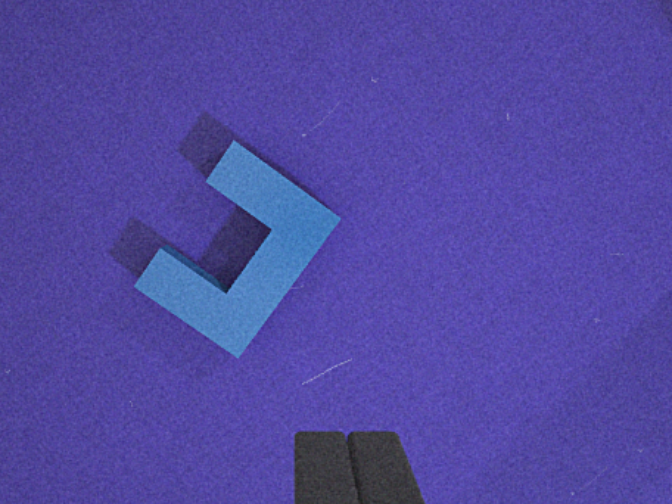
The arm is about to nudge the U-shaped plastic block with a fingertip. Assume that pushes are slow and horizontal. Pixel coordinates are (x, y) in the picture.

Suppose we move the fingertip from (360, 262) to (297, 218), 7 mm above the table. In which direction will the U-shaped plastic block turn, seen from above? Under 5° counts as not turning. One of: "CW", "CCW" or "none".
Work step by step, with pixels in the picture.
In the picture, it goes mostly left.
The center of mass is at (245, 256).
The push's line passes above the center of mass.
Pushing left, above the center of mass, turns it counterclockwise.
Answer: CCW
